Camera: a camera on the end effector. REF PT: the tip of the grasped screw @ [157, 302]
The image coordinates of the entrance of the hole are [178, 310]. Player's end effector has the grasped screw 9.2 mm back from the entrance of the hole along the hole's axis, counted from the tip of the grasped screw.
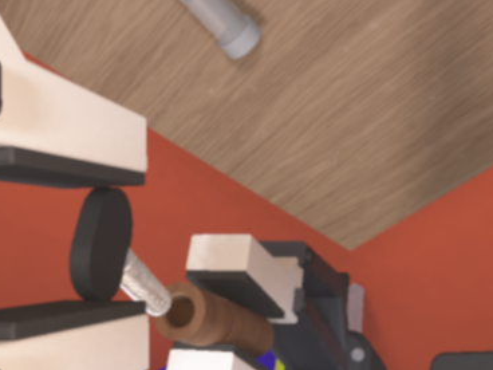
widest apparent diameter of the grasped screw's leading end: 29 px
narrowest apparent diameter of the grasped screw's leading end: 25 px
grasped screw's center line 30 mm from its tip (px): [100, 241]
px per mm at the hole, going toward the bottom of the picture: 4.7
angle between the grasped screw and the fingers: 26°
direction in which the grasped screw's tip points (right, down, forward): [0.15, 0.43, 0.89]
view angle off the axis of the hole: 28°
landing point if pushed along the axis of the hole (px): [178, 309]
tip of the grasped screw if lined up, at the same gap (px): [158, 303]
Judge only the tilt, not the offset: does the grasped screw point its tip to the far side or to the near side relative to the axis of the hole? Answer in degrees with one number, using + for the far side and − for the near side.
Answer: 5
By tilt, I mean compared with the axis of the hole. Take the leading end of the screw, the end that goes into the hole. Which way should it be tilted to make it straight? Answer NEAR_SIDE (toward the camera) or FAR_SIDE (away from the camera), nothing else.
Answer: NEAR_SIDE
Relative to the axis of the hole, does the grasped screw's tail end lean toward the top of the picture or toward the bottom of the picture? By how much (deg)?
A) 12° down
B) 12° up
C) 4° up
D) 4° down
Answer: B
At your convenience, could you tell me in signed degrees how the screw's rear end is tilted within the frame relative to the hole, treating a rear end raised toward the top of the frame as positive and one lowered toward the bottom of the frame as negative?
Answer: +12°
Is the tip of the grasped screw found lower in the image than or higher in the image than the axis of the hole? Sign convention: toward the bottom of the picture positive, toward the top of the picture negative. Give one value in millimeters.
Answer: -0.2
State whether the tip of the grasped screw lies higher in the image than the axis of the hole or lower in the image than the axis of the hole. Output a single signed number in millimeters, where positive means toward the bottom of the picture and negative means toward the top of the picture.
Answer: -0.2
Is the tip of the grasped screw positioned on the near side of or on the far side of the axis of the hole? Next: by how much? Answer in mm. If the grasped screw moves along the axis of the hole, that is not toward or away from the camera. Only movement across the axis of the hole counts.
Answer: far side, 0.2 mm
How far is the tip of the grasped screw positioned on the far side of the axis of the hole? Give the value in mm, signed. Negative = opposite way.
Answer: 0.2
